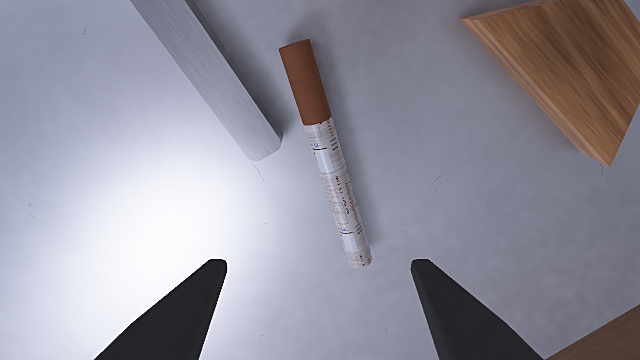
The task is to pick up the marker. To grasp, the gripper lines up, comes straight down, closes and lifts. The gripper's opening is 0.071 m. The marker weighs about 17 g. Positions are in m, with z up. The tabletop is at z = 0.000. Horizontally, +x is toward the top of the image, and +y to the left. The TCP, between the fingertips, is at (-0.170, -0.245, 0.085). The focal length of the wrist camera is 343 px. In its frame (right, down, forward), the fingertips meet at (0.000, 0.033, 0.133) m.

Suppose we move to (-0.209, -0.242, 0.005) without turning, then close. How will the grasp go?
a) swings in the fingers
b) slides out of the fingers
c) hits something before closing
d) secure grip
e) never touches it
d

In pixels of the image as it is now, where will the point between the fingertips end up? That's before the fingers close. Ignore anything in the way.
(315, 230)
